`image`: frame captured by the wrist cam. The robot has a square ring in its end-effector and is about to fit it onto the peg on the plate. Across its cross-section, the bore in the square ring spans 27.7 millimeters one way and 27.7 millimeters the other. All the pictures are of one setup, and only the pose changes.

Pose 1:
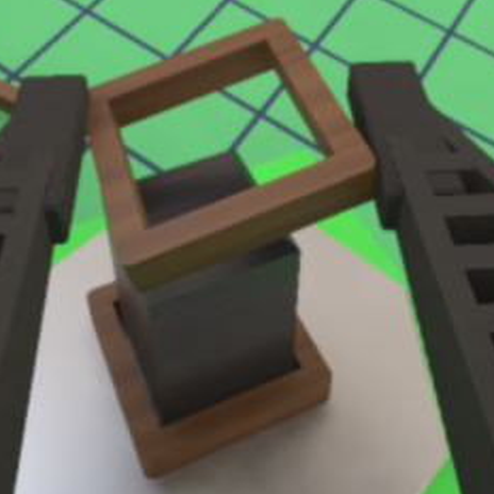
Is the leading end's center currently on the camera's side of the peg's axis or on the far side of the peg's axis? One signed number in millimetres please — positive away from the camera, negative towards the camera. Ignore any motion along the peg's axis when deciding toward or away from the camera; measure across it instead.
+1.4
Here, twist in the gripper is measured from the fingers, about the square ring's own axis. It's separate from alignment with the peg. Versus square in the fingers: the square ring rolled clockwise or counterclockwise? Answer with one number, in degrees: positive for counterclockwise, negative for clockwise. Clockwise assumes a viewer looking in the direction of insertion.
+16
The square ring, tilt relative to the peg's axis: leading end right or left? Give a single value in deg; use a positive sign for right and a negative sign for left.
+11
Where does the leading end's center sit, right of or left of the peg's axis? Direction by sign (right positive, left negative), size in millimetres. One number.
+4.6
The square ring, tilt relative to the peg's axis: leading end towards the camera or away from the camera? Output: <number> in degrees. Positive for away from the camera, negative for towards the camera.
+4
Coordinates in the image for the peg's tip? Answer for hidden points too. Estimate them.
[195, 211]
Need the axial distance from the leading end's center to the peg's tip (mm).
10.9

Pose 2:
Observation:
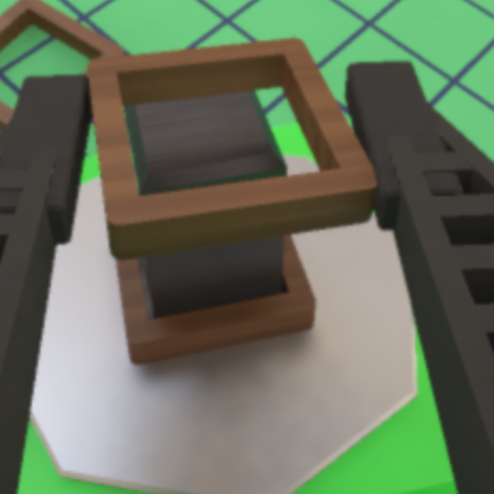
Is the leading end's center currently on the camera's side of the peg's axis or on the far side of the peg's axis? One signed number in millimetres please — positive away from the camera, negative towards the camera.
-17.1
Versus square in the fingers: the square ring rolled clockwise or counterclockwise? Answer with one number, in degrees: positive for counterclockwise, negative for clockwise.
+11
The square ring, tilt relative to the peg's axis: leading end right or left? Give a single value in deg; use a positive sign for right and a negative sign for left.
-2
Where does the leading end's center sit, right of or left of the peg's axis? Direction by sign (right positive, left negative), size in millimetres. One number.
+3.0
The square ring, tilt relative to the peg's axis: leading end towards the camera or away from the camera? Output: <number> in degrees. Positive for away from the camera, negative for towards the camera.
0
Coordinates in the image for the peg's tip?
[199, 122]
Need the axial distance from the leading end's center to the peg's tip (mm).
8.5

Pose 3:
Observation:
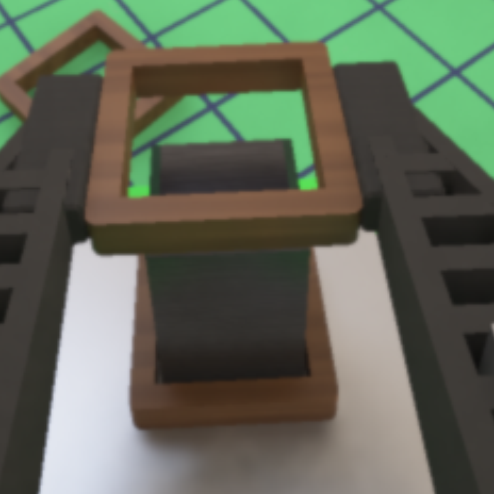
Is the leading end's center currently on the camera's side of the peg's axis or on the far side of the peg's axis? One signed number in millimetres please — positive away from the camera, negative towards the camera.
-2.6
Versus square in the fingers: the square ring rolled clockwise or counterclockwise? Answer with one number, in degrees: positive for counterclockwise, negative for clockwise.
0
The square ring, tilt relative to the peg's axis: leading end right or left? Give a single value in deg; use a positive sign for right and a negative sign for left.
0
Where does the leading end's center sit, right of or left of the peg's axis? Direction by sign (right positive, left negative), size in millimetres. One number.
-0.2
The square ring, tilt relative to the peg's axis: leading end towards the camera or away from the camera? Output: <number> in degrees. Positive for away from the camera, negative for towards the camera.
+3
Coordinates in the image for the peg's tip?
[224, 185]
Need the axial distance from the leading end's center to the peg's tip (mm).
9.3

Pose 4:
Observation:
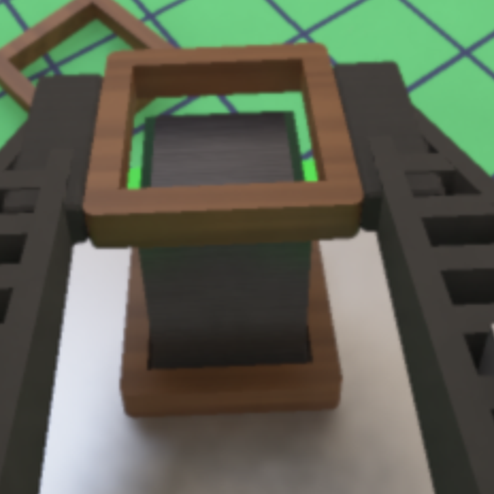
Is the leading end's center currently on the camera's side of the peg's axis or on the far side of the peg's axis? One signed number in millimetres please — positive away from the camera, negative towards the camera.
0.0
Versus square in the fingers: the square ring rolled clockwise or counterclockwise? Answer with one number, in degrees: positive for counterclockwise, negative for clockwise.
0
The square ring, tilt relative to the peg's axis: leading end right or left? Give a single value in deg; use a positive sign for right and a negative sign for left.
0
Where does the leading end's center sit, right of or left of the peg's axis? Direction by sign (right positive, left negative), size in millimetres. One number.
0.0
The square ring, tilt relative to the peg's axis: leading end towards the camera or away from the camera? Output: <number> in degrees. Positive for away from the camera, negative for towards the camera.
0
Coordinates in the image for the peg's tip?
[221, 157]
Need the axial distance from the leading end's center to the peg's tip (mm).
1.0
